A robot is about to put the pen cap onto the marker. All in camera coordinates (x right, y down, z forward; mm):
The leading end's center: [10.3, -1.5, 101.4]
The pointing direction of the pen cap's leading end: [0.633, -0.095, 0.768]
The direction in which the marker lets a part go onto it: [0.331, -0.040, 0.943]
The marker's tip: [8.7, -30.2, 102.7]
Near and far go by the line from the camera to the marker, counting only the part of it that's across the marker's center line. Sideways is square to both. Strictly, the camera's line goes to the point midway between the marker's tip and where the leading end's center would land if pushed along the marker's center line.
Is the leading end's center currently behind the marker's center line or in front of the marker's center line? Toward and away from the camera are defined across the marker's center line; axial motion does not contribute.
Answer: in front

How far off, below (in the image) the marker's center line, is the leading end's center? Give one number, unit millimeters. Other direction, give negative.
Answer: 25.0

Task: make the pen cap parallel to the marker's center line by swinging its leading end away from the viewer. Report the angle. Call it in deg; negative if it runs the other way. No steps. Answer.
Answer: 17

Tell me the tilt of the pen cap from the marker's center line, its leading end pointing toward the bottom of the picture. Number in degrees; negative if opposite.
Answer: -12
